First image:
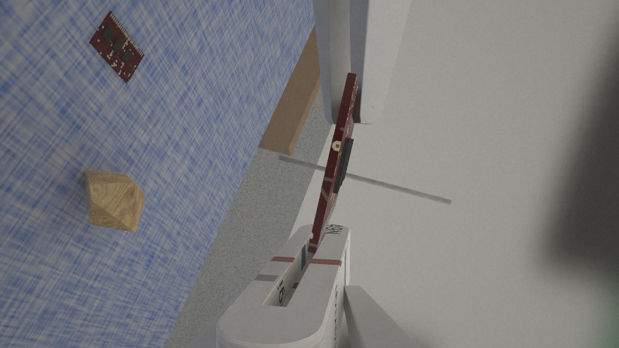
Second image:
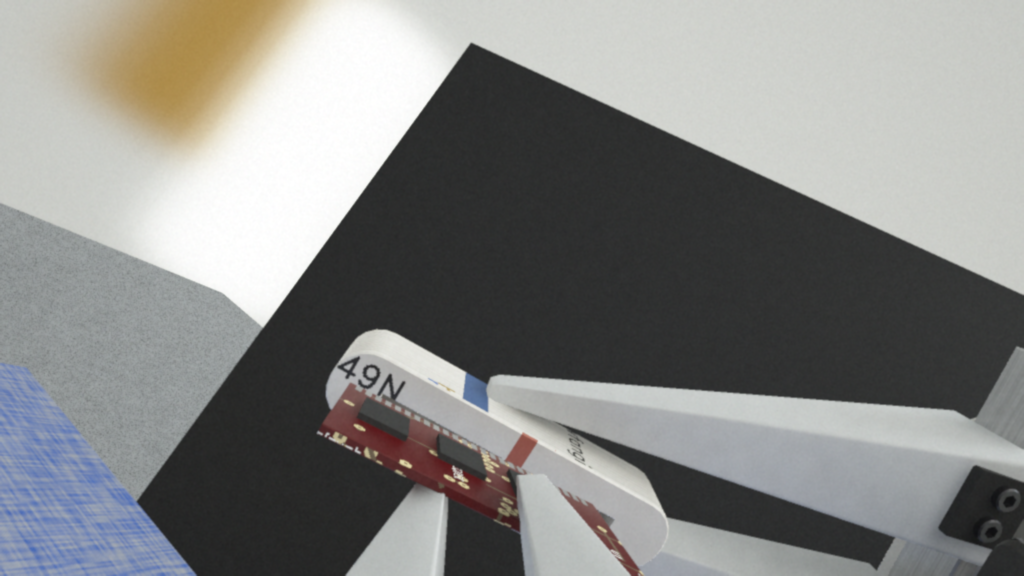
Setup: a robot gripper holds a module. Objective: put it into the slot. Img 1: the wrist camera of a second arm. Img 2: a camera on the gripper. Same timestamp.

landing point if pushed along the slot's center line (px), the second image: [473, 433]
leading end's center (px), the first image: [324, 223]
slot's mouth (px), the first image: [304, 257]
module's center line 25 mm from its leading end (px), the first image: [347, 125]
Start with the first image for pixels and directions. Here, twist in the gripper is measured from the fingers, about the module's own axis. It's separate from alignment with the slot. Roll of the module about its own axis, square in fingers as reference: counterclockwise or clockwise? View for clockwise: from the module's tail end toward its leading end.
clockwise
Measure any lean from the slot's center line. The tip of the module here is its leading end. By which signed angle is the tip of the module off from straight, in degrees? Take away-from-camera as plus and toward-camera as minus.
+2°
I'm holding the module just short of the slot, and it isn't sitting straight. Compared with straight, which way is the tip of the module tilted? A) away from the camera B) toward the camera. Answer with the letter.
A
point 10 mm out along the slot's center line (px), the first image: [304, 215]
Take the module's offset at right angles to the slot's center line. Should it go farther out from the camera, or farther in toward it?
Farther in toward the camera, 7 mm.
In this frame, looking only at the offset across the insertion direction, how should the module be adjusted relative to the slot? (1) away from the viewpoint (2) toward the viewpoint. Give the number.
2
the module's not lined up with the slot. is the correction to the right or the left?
to the left
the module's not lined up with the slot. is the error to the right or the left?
to the right
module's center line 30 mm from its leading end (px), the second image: [487, 504]
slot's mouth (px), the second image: [497, 466]
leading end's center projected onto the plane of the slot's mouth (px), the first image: [324, 249]
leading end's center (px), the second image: [472, 448]
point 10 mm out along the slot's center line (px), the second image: [497, 491]
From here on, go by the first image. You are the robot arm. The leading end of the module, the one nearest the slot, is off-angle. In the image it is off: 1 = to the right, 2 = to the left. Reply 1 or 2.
2
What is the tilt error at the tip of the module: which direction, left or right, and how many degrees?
Left, 12°
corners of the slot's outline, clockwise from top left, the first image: [313, 230], [326, 231], [286, 306], [262, 304]
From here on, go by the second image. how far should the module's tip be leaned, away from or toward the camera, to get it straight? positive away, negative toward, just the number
-11°
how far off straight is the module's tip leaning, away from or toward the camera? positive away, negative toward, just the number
+11°
